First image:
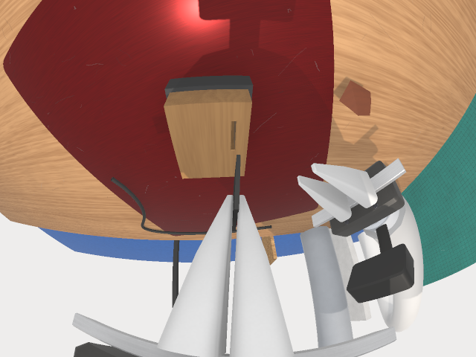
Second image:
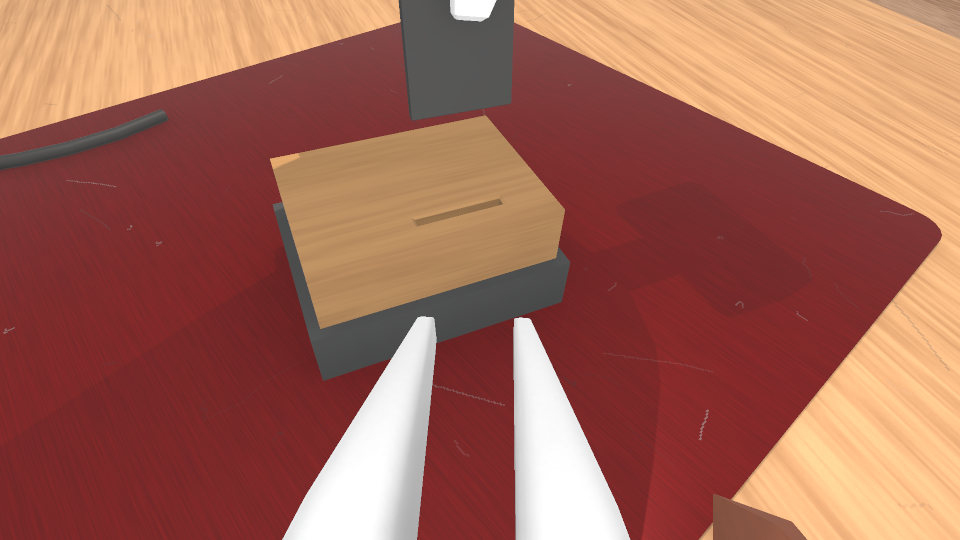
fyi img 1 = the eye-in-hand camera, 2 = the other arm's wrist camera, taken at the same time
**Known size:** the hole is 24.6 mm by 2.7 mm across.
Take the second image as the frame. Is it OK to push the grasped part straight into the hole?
No. Tilt the grasped part's back end 2 deg to the right and 6 deg nearer to the camera, pivoting on its leading end. Then push it straight in.

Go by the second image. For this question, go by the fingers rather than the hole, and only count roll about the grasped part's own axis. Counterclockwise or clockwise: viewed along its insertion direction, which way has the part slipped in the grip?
It has slipped clockwise in the grip.

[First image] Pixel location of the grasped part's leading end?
(237, 169)

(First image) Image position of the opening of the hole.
(233, 136)

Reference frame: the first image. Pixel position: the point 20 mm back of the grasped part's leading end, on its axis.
(235, 199)

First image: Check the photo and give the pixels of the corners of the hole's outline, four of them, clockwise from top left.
(231, 121), (236, 121), (234, 150), (231, 150)

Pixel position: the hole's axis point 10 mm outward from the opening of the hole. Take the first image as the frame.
(234, 146)

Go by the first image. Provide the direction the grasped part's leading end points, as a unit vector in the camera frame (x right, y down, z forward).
[0.03, -0.78, 0.62]

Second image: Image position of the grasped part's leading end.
(461, 110)

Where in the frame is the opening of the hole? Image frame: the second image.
(459, 210)

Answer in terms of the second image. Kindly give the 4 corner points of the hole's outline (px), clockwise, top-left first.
(414, 218), (499, 196), (503, 202), (417, 224)

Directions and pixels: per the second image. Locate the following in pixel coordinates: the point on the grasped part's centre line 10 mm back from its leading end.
(460, 66)

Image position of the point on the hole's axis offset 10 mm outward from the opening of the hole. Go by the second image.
(460, 179)

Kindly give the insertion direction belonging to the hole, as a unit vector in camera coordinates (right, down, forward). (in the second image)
[-0.03, 0.69, 0.72]

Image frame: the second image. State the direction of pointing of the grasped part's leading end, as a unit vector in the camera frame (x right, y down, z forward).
[0.01, 0.77, 0.64]

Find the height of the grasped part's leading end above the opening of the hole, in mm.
29.3

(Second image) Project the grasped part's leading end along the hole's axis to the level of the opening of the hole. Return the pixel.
(460, 210)

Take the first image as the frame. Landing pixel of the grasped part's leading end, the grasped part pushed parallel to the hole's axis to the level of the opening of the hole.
(233, 136)

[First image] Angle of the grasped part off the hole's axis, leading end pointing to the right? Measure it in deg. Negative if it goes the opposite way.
7

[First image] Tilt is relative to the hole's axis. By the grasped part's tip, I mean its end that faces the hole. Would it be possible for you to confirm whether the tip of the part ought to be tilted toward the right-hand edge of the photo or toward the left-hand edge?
It ought to be tilted toward the left-hand edge.
